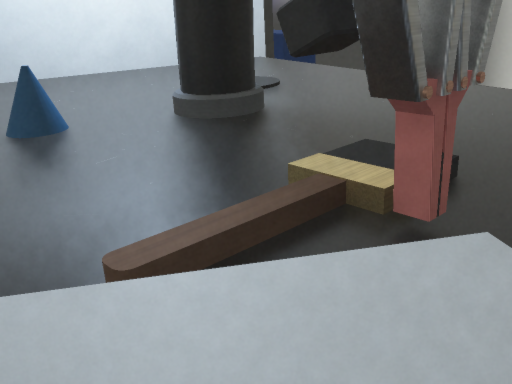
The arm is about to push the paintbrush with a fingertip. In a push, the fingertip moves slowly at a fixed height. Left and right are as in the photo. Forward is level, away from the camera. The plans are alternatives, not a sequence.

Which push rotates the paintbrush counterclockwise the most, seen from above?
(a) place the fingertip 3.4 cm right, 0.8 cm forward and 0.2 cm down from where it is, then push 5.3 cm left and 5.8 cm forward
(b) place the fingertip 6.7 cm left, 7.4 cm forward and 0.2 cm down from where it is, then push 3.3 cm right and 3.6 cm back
(a)

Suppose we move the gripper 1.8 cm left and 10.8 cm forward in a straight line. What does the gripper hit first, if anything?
The paintbrush

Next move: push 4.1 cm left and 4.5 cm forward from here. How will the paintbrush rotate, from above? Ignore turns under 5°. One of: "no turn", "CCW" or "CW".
no turn

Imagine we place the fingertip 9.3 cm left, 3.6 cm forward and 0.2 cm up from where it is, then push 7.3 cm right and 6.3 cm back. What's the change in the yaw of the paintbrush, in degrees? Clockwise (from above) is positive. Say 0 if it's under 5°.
-45

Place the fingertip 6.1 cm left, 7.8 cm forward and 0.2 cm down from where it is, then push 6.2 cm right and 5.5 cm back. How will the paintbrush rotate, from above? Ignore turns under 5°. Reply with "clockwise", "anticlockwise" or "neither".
clockwise

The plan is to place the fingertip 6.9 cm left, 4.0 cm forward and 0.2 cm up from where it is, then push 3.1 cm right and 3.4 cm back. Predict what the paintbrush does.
It slides, and turns counterclockwise by about 25° (seen from above).

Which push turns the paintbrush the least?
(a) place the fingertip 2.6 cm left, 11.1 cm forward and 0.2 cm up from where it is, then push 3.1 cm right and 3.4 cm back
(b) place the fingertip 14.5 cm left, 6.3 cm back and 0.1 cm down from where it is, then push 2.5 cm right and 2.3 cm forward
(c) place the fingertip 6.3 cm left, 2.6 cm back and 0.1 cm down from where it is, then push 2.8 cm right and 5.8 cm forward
(b)

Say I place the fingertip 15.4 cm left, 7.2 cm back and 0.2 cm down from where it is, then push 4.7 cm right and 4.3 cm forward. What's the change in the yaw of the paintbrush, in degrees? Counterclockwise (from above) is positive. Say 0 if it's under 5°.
0

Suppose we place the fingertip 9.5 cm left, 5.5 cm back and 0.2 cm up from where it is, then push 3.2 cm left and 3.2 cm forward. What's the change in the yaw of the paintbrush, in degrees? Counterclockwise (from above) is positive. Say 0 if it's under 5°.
-16

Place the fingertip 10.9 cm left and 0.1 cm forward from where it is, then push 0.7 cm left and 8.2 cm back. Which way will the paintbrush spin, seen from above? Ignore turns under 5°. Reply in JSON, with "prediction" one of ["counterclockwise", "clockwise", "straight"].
{"prediction": "counterclockwise"}

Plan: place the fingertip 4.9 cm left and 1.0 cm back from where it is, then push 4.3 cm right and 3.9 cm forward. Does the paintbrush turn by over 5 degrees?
Yes.

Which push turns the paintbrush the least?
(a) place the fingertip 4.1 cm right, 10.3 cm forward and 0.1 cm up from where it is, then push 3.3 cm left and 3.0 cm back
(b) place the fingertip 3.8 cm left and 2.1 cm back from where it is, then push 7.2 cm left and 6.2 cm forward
(a)
